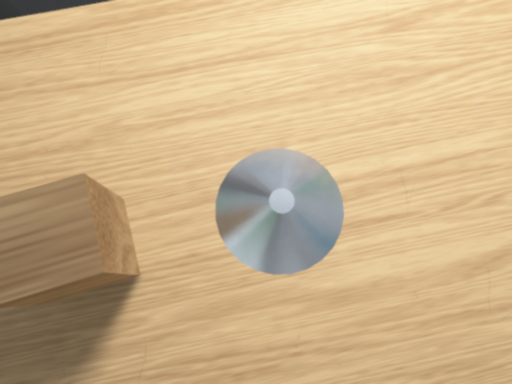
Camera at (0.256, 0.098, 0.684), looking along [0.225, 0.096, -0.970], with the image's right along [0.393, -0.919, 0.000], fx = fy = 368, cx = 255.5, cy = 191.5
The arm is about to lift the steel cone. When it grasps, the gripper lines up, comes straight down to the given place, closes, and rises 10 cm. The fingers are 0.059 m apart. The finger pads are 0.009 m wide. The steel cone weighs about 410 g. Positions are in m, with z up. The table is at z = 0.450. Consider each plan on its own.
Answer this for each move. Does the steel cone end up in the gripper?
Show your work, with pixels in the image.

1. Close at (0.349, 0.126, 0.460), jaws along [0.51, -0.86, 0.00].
Open fingertips: (226, 138) and (315, 127)
Their height above the table: 0.010 m
Way in: clear.
Between the pads: nothing. They close 0.017 m to the side of it.
Answer: No

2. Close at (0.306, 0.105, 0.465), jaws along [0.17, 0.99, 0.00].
Open fingertips: (236, 176) and (318, 227)
Their height above the table: 0.015 m
Way in: clear.
The fingers overlap it by 0.008 m from their tips.
They meet a corner or a slope.
That's too steep for friction to hold.
Answer: No
